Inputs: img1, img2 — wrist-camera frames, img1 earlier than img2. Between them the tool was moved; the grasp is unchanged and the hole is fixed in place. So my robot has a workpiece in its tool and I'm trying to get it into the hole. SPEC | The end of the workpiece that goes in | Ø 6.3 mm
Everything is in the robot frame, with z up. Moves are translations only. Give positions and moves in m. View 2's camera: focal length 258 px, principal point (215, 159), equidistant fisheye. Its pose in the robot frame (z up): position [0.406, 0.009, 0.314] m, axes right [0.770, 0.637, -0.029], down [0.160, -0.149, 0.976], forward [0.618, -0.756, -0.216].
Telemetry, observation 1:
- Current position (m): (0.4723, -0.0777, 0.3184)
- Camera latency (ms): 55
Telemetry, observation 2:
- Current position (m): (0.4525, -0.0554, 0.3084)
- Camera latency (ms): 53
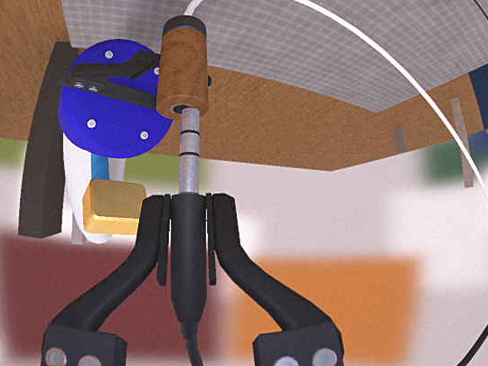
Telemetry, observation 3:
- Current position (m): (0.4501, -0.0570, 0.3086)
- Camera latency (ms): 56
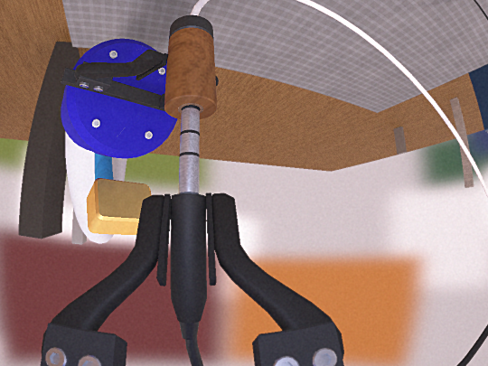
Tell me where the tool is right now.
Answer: (0.4501, -0.0570, 0.3086)
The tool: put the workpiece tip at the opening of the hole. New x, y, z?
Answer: (0.4501, -0.0570, 0.3084)
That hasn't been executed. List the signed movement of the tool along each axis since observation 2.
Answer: (-0.0024, -0.0016, 0.0002)
